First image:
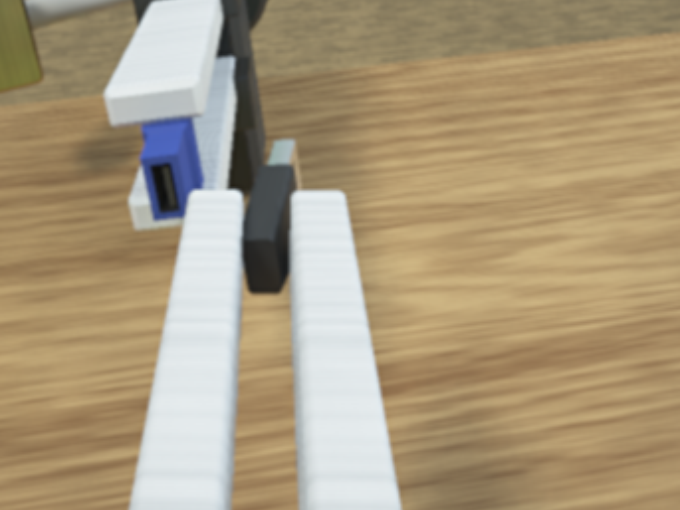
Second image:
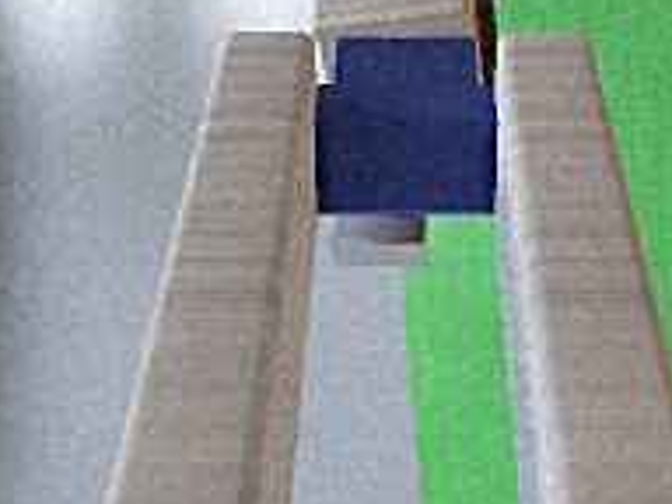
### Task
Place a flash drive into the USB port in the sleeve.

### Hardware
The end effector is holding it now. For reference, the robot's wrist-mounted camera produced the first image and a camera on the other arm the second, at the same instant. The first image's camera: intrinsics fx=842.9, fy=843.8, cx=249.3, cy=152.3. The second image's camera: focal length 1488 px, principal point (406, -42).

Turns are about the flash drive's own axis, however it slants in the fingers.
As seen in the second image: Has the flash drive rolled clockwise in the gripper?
yes
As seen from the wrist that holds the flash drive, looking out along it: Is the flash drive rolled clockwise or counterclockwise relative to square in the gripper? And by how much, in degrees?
8.2 degrees counterclockwise
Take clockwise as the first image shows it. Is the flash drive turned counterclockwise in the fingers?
yes
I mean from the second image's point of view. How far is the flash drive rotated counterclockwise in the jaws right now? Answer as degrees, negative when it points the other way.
-8.2
